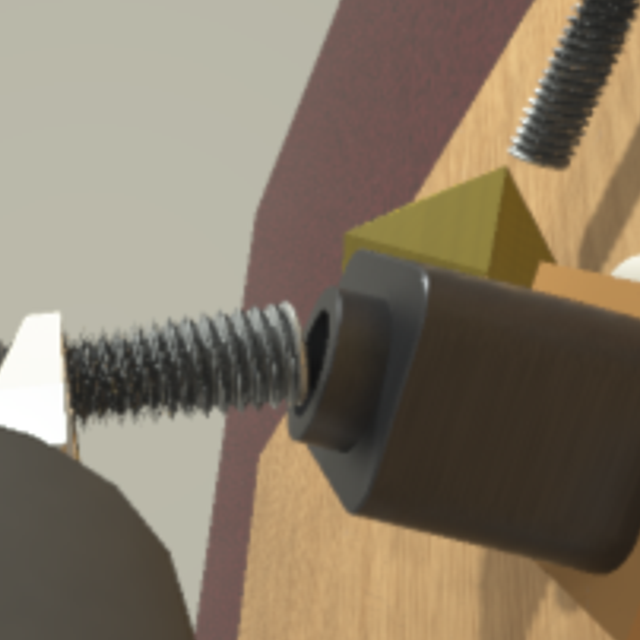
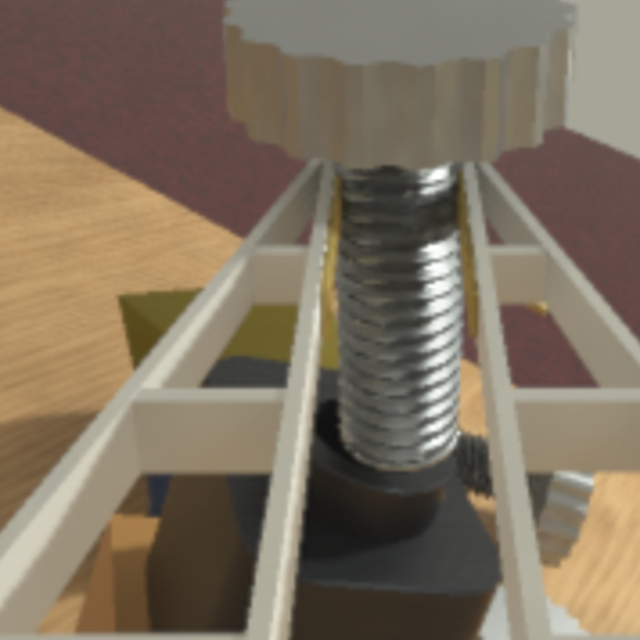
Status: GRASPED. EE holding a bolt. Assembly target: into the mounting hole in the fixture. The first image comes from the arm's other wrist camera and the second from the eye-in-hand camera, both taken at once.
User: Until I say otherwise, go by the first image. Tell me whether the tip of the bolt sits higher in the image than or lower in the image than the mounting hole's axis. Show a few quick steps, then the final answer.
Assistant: Leading end at [295, 353], mounting hole at [310, 363]
Gap along the axis ≈ 4.6 mm
Pushed straight in, it lands at [319, 359]
Its miss has a component of 5.8 px up in the image
Scale that way ≈ 5.29 px/mm
Offset = 5.8 / 5.29 = 1.1 mm
Answer: higher
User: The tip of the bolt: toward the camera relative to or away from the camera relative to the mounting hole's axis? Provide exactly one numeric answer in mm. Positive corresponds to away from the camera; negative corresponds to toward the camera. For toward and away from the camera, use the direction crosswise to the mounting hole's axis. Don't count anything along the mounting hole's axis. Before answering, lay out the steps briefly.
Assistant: The first image: leading end at [295, 353], mounting hole at [310, 363]
The second image: leading end at [399, 433], mounting hole at [370, 433]
Let g be the gap along the axis, d the offset away from the first image's camera, and s the offset downward in the first image
s ≈ -1.1 mm
In the first image it looks 3.2 mm out along the axis: 0.98 g + 0.21 d = 3.2
In the second image it looks 4.5 mm across the axis (right is positive): -0.56 d - 0.83 s = 4.5
Solving: g = 4.6 mm, d = -6.4 mm
Answer: -6.4
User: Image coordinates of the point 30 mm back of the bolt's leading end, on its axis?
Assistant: [134, 373]
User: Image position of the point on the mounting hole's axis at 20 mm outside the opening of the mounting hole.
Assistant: [209, 338]
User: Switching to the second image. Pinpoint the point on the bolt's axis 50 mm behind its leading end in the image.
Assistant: [399, 159]
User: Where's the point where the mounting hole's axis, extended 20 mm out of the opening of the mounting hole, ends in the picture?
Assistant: [407, 331]
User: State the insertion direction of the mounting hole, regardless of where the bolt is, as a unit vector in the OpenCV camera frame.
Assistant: [-0.32, 0.92, 0.24]
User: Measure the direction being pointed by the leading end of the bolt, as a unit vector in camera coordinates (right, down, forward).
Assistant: [0.00, 0.91, 0.41]
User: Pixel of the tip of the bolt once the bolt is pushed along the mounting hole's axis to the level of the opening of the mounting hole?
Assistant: [390, 457]
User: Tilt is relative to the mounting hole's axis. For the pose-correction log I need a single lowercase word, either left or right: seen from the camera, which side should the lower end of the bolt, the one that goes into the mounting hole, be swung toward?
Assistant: left
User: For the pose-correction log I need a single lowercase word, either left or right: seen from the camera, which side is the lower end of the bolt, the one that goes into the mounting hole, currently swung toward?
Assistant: right
